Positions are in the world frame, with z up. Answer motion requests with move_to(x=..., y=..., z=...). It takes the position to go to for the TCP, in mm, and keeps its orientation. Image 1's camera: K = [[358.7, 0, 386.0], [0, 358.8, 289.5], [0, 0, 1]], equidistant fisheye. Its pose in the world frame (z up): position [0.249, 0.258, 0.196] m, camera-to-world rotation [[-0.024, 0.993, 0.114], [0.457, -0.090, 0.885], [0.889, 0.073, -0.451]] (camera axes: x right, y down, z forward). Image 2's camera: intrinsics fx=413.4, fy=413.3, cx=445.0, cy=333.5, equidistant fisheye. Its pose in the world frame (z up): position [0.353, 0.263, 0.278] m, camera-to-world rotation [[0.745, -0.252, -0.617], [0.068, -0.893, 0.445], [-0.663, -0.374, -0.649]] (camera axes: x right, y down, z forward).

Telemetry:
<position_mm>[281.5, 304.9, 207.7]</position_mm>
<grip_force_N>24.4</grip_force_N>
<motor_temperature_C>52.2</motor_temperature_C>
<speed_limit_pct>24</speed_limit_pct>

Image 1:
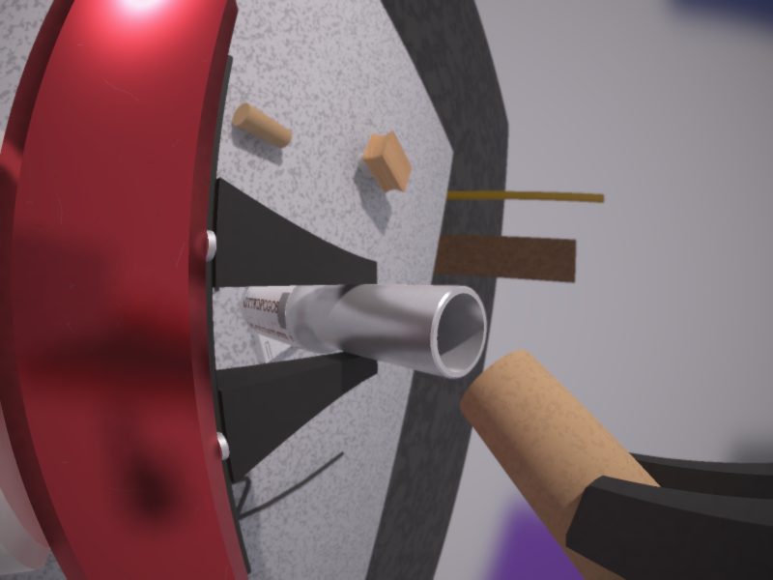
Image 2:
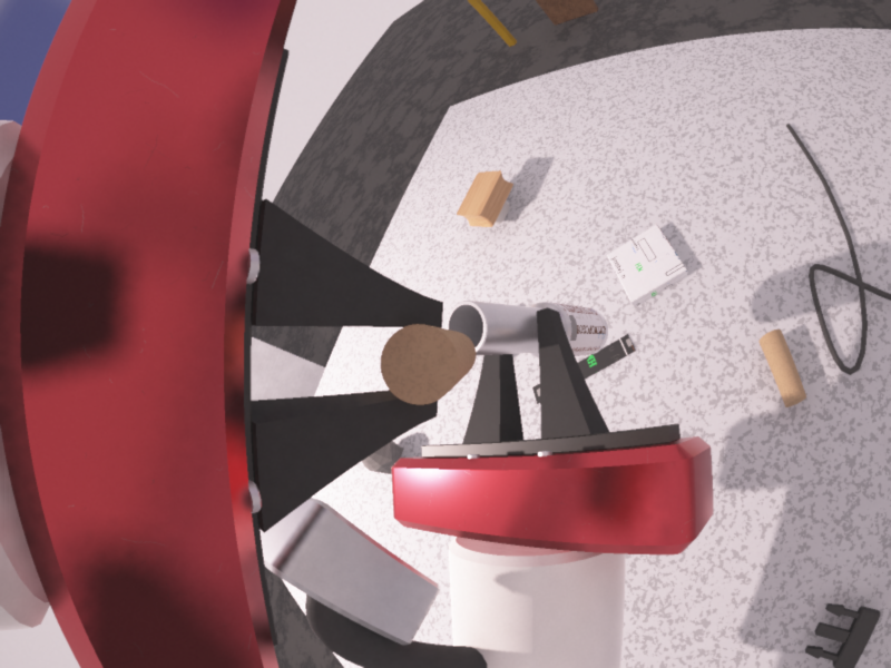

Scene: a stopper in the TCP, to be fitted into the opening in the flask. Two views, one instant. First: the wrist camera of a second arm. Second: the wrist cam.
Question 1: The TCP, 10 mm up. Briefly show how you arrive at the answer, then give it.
Now at [281.5, 304.9, 207.7]
Move by [0.0, 0.0, 10.0]
x: 281.5 + 0.0 = 281.5
y: 304.9 + 0.0 = 304.9
z: 207.7 + 10.0 = 217.7
Answer: move_to(x=281.5, y=304.9, z=217.7)
